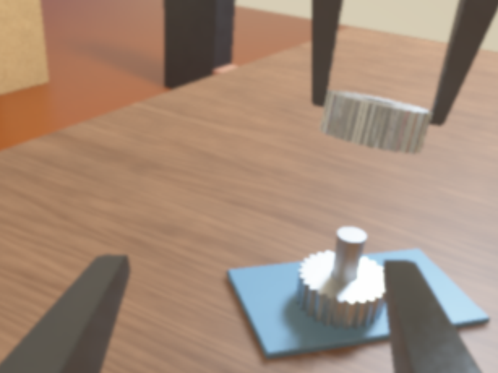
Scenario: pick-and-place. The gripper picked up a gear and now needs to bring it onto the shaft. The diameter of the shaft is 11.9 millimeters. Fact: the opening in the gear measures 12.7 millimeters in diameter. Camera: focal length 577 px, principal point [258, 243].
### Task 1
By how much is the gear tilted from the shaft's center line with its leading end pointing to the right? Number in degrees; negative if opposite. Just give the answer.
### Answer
-3

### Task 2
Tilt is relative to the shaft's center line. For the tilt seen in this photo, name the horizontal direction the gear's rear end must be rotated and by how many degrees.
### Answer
Left, 3°

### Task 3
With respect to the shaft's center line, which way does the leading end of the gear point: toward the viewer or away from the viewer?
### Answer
toward

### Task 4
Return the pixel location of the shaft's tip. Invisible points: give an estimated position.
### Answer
[351, 234]

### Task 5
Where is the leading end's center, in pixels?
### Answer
[369, 140]

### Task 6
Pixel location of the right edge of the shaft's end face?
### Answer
[365, 237]

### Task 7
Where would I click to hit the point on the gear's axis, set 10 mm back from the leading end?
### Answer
[376, 114]

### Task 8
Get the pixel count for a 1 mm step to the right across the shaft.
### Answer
2.4

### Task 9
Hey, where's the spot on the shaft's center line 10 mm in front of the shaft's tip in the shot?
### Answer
[355, 213]

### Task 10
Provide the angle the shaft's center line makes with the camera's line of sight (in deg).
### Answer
61°

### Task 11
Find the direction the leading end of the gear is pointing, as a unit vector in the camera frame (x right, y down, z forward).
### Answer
[-0.18, 0.92, 0.33]

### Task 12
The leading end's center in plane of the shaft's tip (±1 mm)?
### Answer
no

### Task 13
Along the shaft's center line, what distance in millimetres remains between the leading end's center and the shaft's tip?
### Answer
42.3 mm

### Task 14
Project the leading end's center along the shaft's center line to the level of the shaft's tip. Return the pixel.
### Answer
[351, 234]

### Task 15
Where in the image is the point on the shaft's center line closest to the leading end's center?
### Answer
[369, 140]

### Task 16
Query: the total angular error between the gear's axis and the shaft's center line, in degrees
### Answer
13°
